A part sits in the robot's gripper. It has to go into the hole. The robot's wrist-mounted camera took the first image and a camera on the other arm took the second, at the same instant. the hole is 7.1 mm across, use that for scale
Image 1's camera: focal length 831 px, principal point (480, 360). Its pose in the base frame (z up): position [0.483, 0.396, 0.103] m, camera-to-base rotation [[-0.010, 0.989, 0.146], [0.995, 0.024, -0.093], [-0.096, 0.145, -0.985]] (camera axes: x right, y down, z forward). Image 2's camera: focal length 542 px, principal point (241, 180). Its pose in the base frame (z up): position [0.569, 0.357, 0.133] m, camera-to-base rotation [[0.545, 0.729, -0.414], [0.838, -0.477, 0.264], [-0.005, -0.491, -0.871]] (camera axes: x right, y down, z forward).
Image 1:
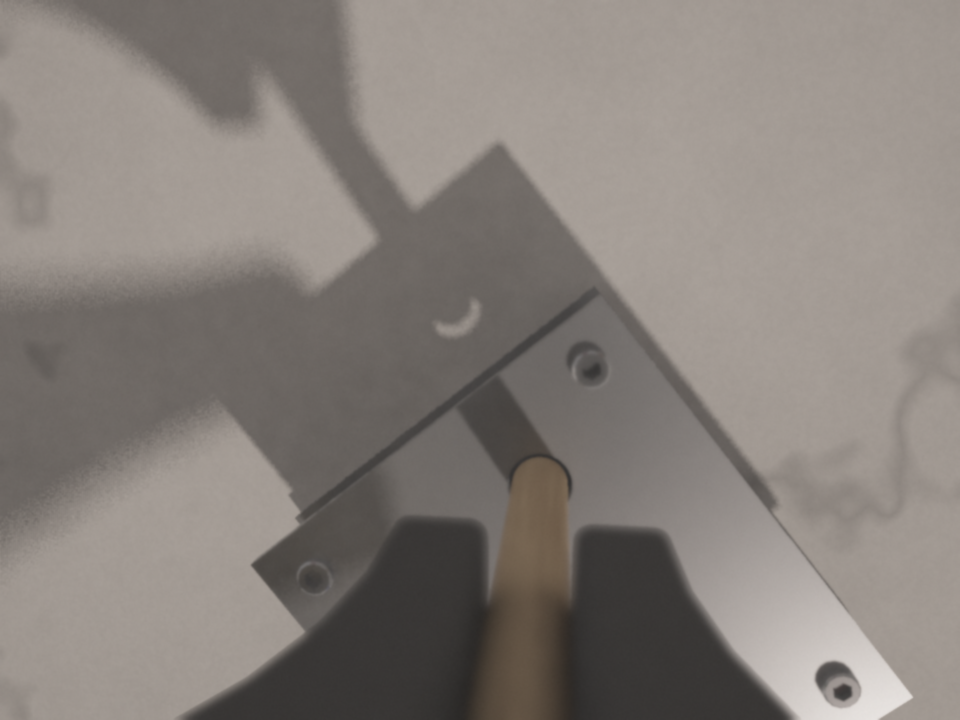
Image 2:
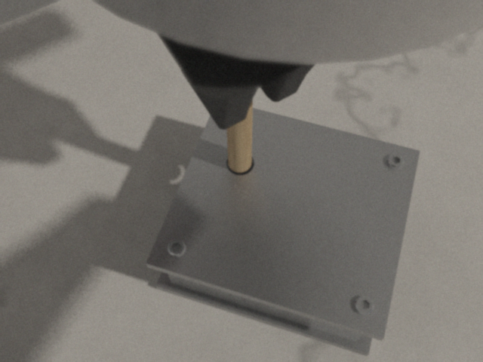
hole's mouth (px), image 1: (539, 485)
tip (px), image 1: (539, 483)
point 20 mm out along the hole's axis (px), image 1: (534, 554)
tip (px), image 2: (239, 162)
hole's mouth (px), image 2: (240, 163)
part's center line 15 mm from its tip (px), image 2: (239, 128)
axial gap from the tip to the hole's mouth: 0.2 mm
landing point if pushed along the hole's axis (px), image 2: (239, 162)
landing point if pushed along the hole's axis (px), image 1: (539, 483)
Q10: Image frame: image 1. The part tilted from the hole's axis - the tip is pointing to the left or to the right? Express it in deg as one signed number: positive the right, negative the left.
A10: 0
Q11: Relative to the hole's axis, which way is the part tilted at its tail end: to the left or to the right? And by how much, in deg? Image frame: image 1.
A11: 0°
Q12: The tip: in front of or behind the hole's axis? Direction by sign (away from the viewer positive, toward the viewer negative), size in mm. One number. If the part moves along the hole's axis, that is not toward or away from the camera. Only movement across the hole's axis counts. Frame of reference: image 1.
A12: -0.2
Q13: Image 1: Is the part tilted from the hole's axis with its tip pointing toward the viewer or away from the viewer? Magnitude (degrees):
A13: 0°
